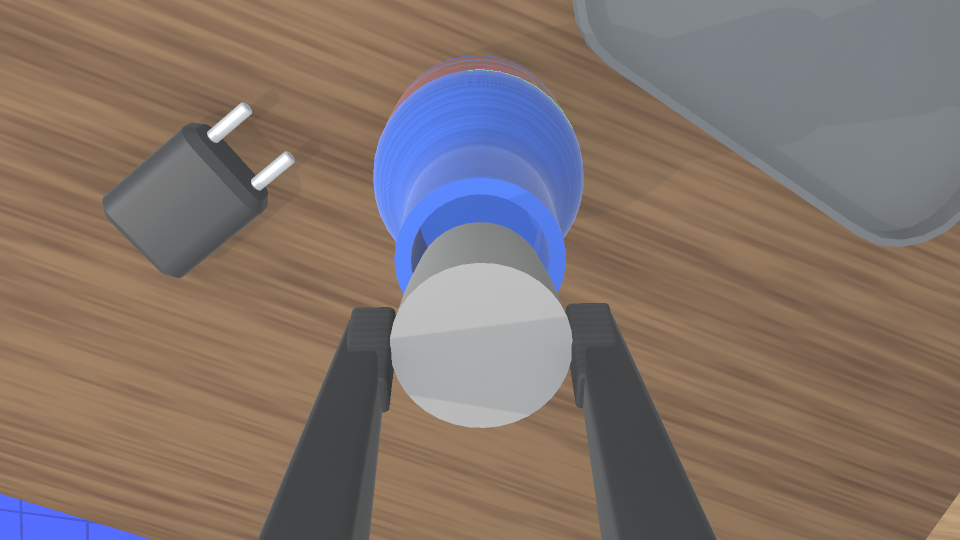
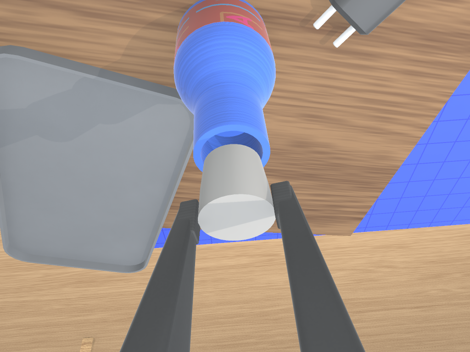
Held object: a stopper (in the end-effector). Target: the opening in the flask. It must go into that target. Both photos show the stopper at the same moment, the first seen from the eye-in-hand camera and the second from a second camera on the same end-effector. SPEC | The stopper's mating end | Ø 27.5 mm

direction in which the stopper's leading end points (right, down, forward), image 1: [-0.01, -0.35, 0.93]
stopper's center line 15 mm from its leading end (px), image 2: (234, 192)
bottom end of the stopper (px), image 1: (480, 283)
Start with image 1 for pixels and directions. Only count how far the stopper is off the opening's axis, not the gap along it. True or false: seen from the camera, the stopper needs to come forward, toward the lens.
True
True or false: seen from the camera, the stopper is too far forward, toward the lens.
False
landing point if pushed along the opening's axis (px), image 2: (231, 152)
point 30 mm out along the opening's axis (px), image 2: (236, 208)
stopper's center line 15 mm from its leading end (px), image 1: (480, 315)
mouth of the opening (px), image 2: (231, 154)
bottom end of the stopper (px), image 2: (232, 165)
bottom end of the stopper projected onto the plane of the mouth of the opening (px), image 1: (479, 268)
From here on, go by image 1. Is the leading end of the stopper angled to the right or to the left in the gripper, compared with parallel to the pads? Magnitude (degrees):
0°
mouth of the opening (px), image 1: (480, 261)
